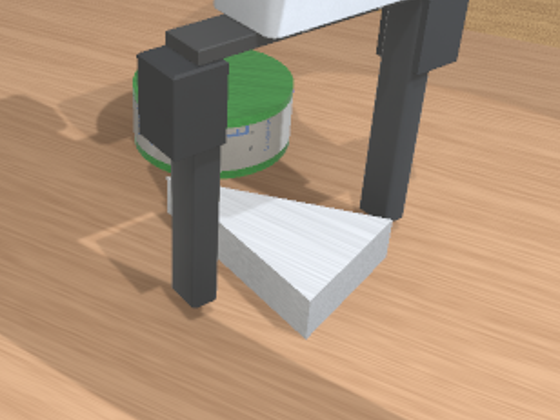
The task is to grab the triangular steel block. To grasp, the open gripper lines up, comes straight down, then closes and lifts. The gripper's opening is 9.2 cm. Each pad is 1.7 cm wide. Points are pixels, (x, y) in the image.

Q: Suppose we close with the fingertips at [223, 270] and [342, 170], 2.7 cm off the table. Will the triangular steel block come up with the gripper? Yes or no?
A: No
